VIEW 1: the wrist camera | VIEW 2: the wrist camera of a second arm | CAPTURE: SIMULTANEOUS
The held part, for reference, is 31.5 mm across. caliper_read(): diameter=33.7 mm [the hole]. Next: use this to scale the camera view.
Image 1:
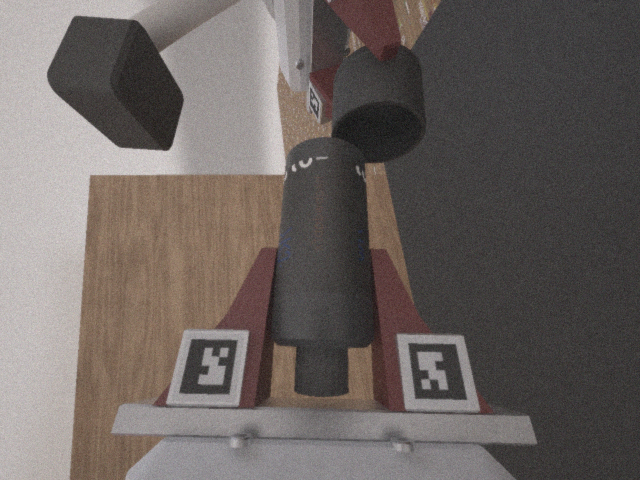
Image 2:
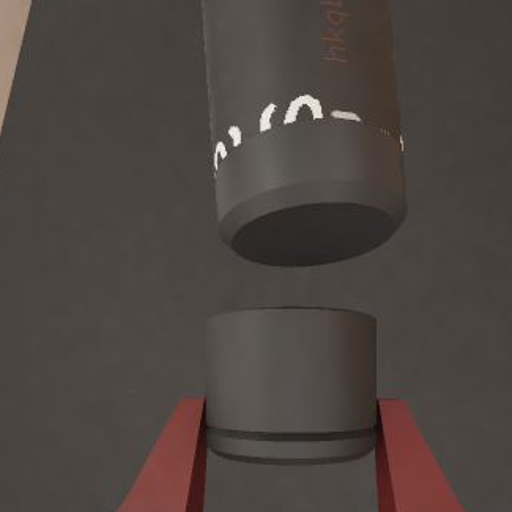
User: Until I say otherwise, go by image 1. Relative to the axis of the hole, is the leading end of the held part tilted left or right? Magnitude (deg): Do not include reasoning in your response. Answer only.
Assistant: 2° left
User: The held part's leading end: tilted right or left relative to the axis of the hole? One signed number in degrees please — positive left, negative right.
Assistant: +2
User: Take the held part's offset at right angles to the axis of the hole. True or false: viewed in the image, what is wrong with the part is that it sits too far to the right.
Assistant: False
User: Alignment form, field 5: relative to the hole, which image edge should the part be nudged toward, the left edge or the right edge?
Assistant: Right edge
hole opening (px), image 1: (376, 137)
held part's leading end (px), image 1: (325, 162)
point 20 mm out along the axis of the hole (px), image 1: (377, 181)
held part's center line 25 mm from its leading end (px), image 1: (324, 218)
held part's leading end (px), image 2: (312, 241)
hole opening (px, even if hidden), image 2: (291, 321)
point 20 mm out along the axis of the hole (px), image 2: (291, 232)
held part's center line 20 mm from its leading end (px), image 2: (303, 126)
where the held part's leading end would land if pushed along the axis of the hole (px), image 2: (311, 304)
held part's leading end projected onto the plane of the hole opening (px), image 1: (326, 139)
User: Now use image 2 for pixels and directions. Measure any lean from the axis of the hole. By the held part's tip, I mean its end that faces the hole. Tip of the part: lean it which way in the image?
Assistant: Left
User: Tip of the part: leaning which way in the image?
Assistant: Right
